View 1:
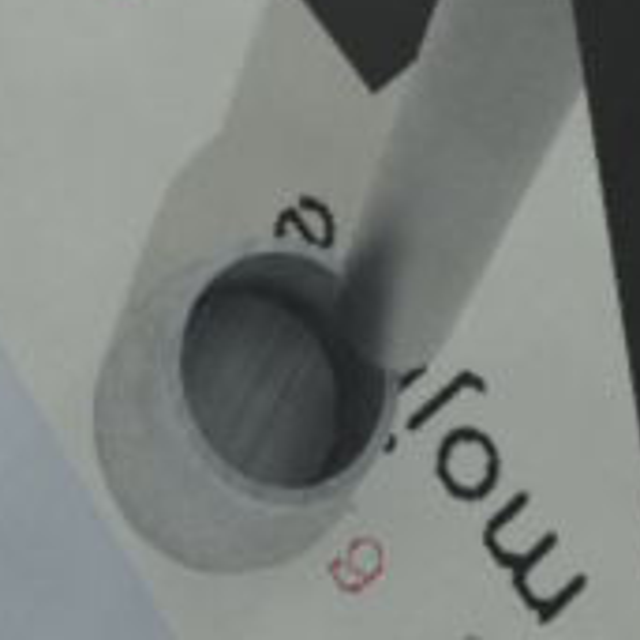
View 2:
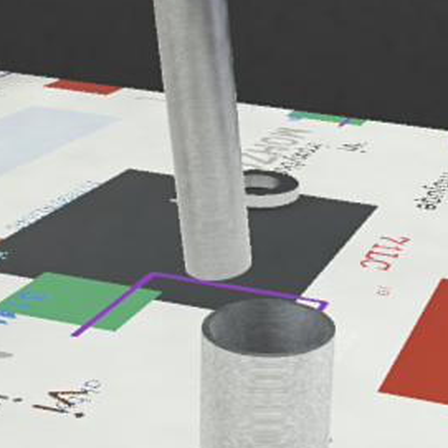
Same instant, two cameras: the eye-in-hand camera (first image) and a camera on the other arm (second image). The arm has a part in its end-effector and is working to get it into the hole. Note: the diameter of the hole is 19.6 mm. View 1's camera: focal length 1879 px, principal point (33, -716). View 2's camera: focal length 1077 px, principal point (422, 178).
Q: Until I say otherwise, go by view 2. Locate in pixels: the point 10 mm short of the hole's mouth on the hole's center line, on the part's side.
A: (271, 270)

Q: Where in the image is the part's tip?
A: (218, 264)

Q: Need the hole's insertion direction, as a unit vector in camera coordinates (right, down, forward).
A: [-0.08, 0.95, 0.30]

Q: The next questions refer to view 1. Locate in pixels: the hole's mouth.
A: (282, 366)

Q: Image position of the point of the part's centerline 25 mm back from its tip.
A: (434, 212)

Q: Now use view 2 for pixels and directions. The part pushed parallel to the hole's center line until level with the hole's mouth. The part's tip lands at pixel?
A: (217, 312)

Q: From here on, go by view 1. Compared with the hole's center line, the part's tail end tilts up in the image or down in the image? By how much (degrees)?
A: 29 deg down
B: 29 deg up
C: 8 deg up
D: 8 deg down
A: C

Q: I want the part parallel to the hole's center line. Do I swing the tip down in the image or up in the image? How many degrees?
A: 8 deg up

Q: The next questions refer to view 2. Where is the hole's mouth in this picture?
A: (269, 326)

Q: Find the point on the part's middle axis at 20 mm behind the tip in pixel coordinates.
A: (207, 154)

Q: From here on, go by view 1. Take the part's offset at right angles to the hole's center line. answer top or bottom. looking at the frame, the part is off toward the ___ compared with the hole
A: top

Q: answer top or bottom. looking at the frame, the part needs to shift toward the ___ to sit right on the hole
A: bottom

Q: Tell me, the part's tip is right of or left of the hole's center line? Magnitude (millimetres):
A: 9.4 mm right

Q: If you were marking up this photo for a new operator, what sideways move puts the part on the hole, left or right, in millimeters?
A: Left, 9.4 mm

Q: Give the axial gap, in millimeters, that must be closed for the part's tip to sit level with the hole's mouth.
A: 8.7 mm

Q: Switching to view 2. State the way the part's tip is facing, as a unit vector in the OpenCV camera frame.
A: [0.02, 0.91, 0.41]

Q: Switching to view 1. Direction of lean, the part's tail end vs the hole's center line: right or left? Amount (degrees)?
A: 1 deg left

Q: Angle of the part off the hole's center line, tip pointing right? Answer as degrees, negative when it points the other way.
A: 1

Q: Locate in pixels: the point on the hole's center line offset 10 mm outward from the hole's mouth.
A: (297, 353)

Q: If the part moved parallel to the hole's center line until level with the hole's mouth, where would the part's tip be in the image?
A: (376, 317)

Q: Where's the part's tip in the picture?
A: (392, 304)

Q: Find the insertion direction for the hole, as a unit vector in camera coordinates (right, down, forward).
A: [-0.02, 0.58, 0.81]

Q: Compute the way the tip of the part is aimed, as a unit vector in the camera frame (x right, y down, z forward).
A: [0.00, 0.69, 0.72]

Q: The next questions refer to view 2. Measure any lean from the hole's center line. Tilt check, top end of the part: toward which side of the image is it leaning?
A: Left

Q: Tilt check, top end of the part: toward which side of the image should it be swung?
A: Right
